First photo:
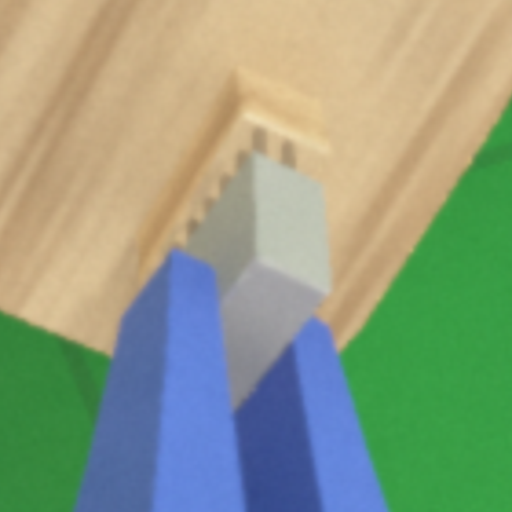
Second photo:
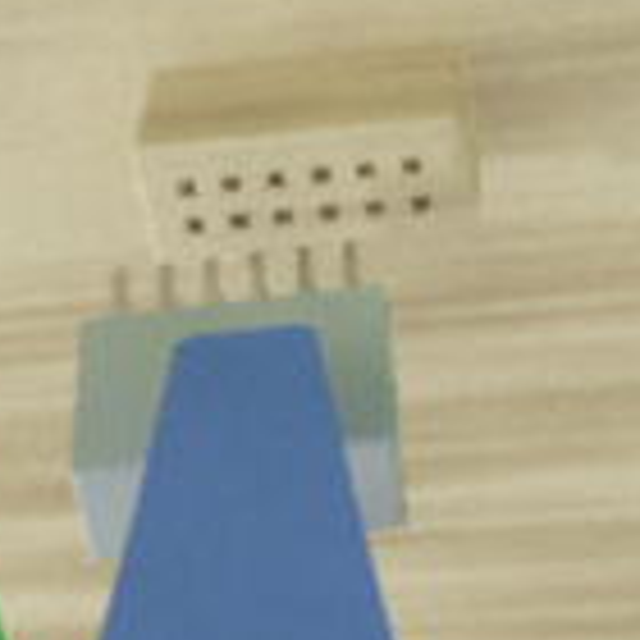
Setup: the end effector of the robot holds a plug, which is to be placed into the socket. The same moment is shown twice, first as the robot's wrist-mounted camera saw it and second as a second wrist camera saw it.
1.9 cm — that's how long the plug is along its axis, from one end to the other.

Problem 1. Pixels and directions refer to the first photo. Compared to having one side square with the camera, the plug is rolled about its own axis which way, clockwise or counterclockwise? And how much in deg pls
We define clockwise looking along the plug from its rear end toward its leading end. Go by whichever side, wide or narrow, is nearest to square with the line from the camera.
Clockwise, 32°
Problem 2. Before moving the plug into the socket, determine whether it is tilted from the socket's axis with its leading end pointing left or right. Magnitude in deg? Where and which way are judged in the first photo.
Right, 4°
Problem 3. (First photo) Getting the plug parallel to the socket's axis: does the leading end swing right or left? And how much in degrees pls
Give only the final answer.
Left, 4°
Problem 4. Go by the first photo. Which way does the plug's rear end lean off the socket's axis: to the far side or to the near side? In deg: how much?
Far side, 5°
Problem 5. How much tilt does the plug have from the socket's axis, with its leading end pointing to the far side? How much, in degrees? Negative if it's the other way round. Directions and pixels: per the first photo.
-5
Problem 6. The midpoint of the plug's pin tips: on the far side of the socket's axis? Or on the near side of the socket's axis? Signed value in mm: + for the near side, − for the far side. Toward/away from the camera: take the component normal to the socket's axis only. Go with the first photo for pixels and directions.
+5
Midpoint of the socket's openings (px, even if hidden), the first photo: (234, 222)
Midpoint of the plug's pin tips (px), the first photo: (231, 195)
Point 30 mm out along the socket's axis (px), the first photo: (263, 448)
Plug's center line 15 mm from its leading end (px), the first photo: (233, 316)
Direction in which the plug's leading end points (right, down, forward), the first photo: [0.02, -0.53, 0.85]
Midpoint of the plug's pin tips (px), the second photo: (238, 278)
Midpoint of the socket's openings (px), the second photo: (302, 197)
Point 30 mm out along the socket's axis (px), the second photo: (250, 561)
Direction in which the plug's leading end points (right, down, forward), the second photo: [0.02, -0.53, 0.85]
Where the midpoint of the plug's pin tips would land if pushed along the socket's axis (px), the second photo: (244, 241)
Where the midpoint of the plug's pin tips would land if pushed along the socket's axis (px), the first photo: (228, 173)
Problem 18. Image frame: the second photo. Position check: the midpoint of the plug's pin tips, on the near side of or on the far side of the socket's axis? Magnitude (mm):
Far side, 4 mm
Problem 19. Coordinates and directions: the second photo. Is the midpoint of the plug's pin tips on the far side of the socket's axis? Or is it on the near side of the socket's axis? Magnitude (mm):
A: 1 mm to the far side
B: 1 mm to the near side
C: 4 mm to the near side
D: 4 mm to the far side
D
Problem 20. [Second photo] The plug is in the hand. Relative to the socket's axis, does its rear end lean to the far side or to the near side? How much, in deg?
Near side, 2°
